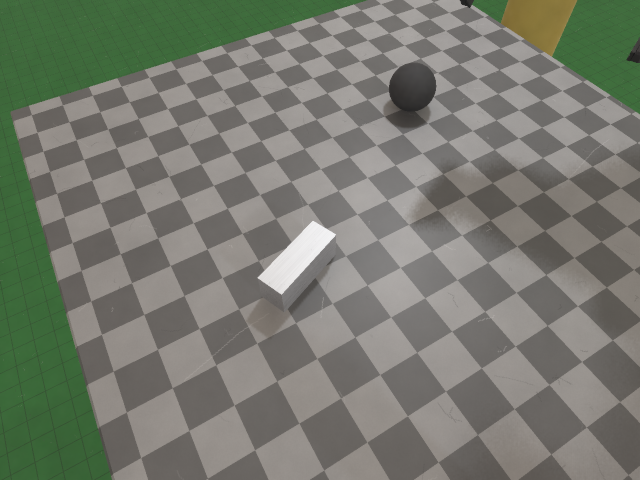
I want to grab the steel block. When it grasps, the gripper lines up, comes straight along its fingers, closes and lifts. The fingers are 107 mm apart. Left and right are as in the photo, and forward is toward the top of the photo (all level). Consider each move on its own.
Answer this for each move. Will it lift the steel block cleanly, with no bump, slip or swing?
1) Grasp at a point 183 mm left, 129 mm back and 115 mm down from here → Yes
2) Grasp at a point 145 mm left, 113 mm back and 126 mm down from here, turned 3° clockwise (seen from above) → Yes
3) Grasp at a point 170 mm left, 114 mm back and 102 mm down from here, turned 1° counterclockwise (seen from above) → No
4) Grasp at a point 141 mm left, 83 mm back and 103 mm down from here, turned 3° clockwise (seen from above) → No
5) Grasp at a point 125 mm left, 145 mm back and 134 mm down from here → No
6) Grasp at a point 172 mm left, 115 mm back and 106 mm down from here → No
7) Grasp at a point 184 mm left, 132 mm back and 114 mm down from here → Yes
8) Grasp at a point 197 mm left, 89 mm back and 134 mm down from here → No
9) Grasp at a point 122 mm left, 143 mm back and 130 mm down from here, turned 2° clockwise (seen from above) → No
